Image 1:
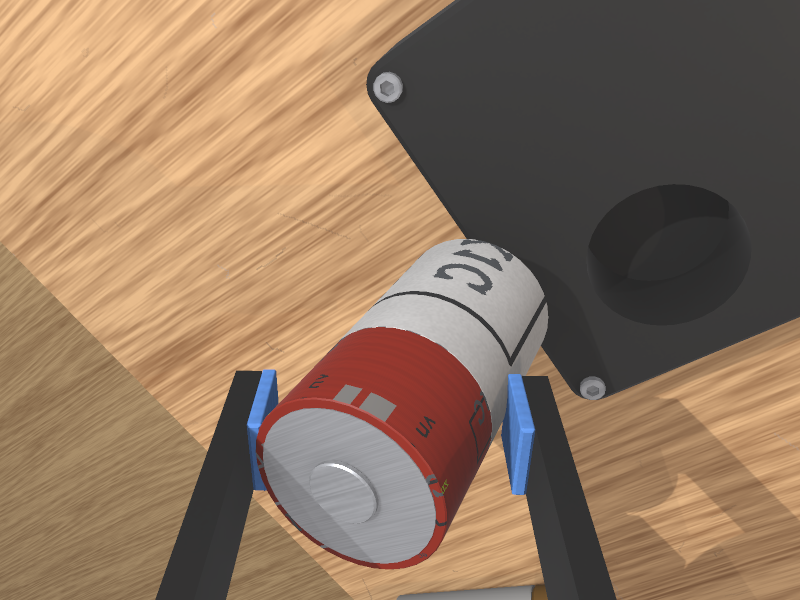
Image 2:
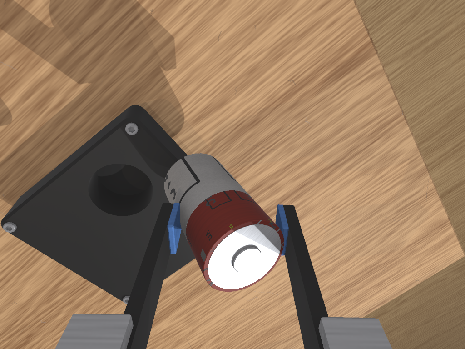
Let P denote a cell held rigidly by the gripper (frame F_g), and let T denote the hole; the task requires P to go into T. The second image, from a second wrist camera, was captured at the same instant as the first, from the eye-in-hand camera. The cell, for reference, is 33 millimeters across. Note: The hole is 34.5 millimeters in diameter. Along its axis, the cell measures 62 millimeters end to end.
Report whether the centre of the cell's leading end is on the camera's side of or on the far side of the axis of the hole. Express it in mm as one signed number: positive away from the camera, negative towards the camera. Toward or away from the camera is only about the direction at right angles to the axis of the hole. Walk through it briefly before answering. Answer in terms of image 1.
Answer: Image 1: leading end at [474, 307], hole at [666, 258]
Image 2: leading end at [195, 181], hole at [121, 191]
Let g be the gap along the axis, d the offset away from image 1's camera, and s the offset to the right in image 1
s ≈ -41.8 mm
In image 1 it looks -2.0 mm out along the axis: 0.45 g + 0.86 d + 0.24 s = -2.0
In image 2 it looks -12.9 mm out along the axis: 0.54 g - 0.72 d + 0.43 s = -12.9
Solving: g = 12.9 mm, d = 2.6 mm
So: +2.6

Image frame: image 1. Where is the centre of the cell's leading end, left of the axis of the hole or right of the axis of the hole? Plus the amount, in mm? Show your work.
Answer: Leading end at [474, 307], hole at [666, 258]
Gap along the axis ≈ 13.0 mm
Pushed straight in, it lands at [479, 280]
Its miss has a component of 187.7 px left
Scale that way ≈ 4.49 px/mm
Offset = 187.7 / 4.49 = 41.8 mm
So: Left, 41.8 mm

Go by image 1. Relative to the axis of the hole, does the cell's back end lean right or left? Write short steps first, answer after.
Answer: Leading end at [474, 307]
50 mm back along its center line: [376, 445]
If it were straight, that would be at [446, 459]
The difference has a component of 69.7 px left
At about 5.97 px/mm, that's 69.7 / 5.97 = 11.7 mm
Its back end leans asin(11.7 / 50) = 14° that way, so its leading end points right
So: Left
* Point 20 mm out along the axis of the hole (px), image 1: [680, 302]
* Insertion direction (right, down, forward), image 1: [0.18, -0.48, 0.86]
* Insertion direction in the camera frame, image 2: [-0.18, -0.48, 0.86]
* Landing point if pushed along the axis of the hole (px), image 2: [193, 170]
